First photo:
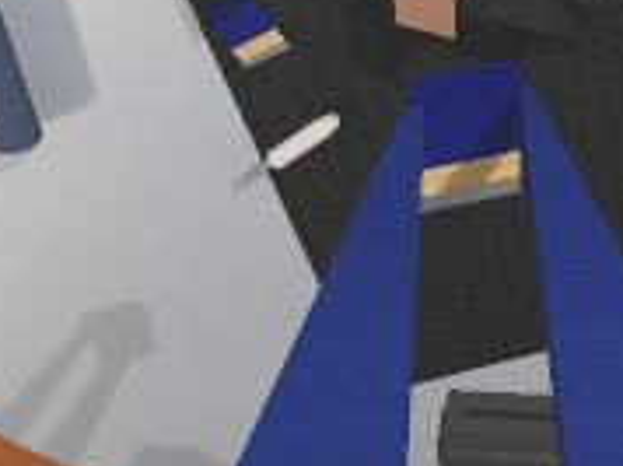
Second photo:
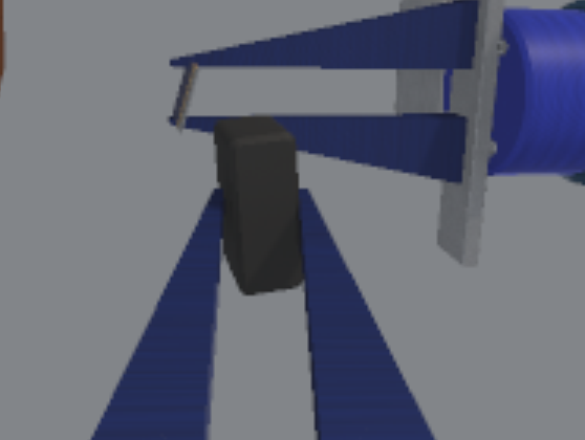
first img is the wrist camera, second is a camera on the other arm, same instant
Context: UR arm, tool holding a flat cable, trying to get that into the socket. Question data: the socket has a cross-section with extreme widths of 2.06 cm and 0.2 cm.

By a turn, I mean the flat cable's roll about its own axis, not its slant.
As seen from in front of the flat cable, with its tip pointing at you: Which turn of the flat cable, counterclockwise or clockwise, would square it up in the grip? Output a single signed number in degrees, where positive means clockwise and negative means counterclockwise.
-14.2
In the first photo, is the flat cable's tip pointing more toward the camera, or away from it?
away
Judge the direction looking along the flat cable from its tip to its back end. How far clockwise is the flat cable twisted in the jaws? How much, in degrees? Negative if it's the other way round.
14.2
